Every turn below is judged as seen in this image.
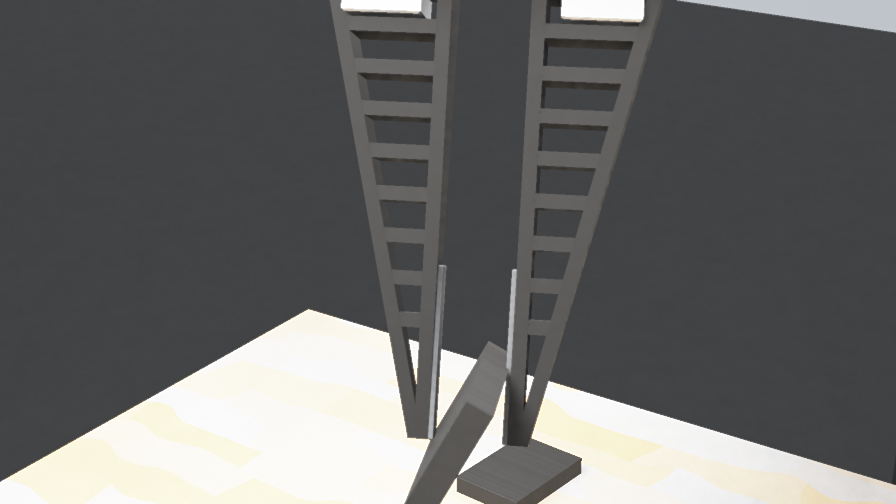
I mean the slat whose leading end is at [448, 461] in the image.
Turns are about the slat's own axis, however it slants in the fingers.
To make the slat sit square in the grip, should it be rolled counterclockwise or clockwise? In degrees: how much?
counterclockwise, 28°
